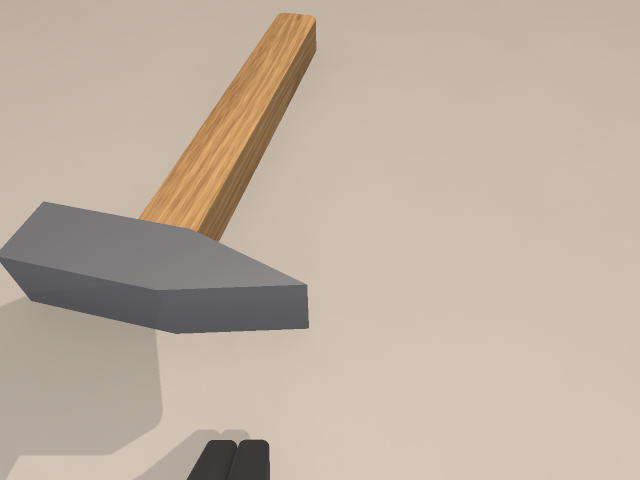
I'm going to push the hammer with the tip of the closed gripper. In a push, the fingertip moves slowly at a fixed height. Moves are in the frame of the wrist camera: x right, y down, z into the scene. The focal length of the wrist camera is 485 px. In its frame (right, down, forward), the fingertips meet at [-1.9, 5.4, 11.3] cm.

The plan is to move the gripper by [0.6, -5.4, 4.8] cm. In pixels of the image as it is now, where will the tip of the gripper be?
[279, 237]

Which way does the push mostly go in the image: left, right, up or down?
up

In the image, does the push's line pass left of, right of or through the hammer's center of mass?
Right of it

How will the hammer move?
It slides, and turns counterclockwise by about 35° (seen from above).
